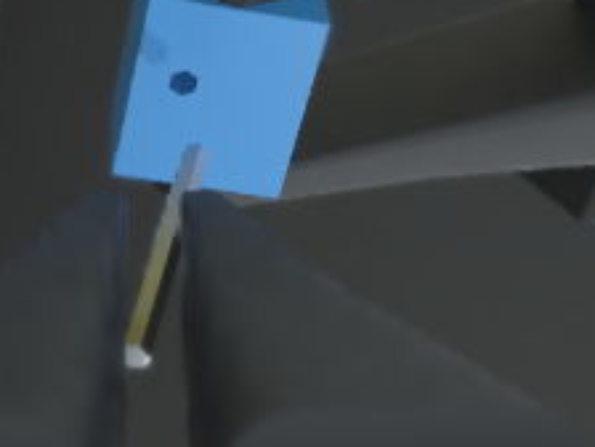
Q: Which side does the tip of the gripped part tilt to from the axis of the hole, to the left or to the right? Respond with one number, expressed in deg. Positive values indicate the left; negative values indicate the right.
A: -11

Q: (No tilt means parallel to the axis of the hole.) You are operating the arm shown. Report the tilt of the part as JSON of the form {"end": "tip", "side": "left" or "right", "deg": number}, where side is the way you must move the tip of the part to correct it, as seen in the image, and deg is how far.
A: {"end": "tip", "side": "left", "deg": 11}

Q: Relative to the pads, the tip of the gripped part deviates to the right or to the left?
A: Right

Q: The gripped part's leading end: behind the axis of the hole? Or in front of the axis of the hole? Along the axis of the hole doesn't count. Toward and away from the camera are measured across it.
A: Behind

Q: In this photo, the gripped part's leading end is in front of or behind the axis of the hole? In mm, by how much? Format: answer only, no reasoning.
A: Behind, 3 mm

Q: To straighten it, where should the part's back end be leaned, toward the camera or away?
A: It should be leaned away from the camera.
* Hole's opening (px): (183, 83)
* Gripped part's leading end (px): (195, 153)
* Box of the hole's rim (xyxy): [169, 70, 197, 95]
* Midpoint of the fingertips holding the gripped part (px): (153, 265)
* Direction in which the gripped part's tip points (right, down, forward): [0.18, -0.60, 0.78]
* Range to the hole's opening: 18.5 cm
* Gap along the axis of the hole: 11 mm
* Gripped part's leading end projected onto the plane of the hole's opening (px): (192, 101)
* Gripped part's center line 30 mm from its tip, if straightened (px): (206, 327)
